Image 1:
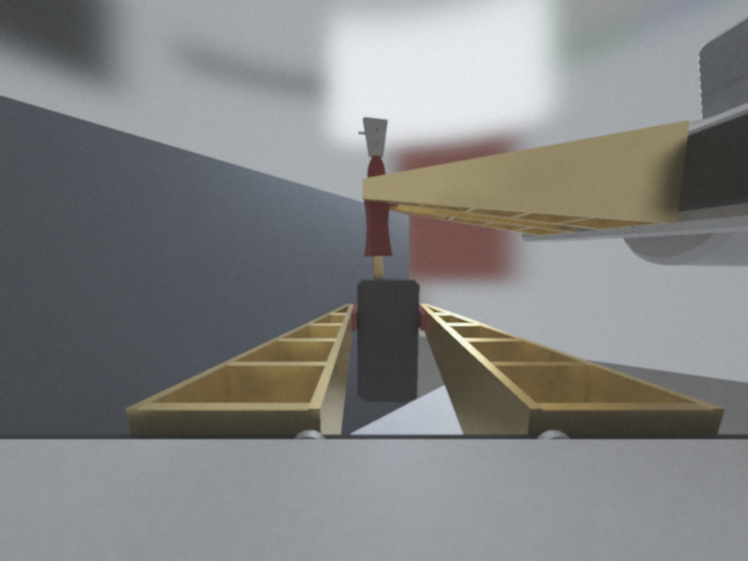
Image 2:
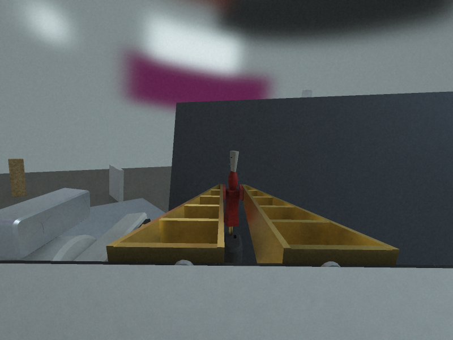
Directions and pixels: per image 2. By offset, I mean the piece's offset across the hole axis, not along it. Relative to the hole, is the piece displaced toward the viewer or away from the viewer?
Away from the viewer
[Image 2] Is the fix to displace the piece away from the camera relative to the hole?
No
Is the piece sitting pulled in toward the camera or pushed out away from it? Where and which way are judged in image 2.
Pushed out away from the camera, 1.2 mm.
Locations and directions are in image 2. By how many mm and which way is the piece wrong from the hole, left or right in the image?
3.6 mm left
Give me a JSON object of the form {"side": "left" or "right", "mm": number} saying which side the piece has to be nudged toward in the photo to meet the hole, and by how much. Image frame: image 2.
{"side": "right", "mm": 3.6}
